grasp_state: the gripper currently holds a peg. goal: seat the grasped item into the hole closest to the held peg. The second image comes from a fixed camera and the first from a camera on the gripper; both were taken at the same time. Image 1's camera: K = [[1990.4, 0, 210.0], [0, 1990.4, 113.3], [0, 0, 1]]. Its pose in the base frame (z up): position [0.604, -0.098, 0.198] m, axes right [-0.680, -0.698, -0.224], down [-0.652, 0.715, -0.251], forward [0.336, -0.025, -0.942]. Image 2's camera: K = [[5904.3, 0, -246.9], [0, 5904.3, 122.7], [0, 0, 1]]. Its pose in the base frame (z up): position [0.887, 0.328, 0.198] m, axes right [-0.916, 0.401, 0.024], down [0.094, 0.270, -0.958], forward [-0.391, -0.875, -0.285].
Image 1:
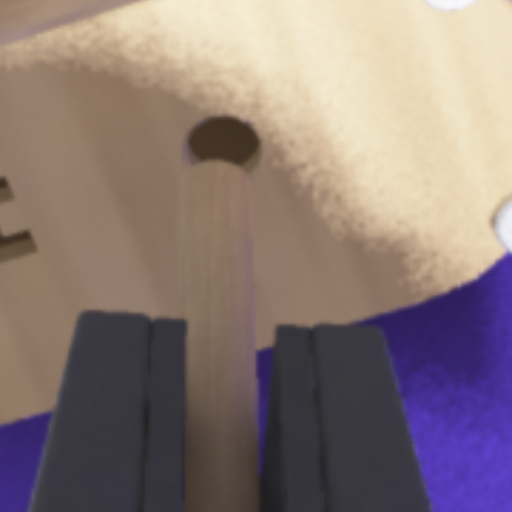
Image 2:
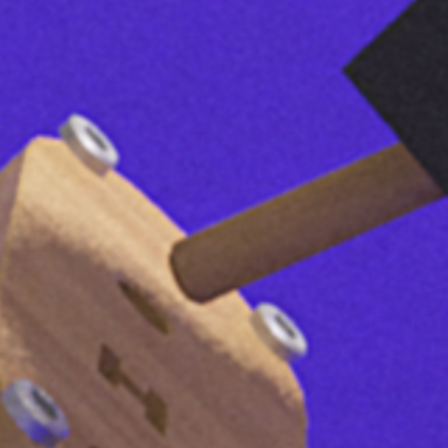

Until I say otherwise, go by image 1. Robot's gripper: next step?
Swing the peg's rear end 18° to the near side, pivoting on its tip. Move the peg 0.001 m right. Then guide it straight in.
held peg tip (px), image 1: [214, 178]
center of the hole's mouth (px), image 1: [224, 152]
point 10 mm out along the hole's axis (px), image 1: [225, 210]
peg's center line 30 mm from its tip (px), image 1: [217, 478]
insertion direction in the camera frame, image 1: [0.00, -0.45, 0.89]
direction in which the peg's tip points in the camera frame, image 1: [-0.01, -0.70, 0.71]
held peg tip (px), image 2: [179, 277]
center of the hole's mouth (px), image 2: [145, 304]
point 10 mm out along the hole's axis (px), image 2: [229, 229]
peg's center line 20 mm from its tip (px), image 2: [387, 185]
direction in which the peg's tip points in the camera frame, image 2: [-0.86, 0.40, 0.32]
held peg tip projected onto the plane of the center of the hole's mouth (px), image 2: [145, 308]
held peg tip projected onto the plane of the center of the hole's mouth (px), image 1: [214, 155]
